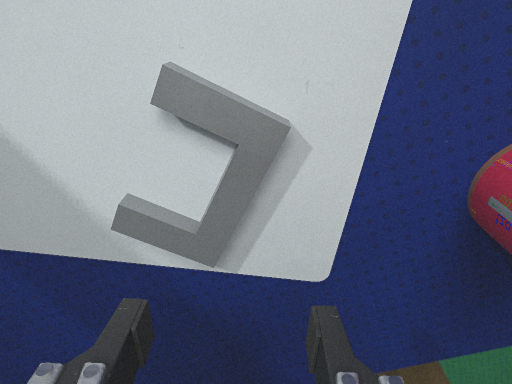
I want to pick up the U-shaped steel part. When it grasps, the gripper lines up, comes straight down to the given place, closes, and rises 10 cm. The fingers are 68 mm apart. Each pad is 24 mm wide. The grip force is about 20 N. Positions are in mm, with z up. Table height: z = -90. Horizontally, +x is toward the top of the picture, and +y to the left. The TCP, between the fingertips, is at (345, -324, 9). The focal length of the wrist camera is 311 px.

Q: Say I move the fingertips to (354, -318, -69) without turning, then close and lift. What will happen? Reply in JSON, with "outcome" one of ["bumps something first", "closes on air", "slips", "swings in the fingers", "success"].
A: {"outcome": "closes on air"}

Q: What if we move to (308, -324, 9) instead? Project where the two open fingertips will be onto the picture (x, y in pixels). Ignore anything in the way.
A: (163, 370) and (302, 375)

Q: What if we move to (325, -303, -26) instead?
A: (141, 290) and (260, 295)

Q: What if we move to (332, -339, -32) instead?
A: (204, 273) and (323, 278)
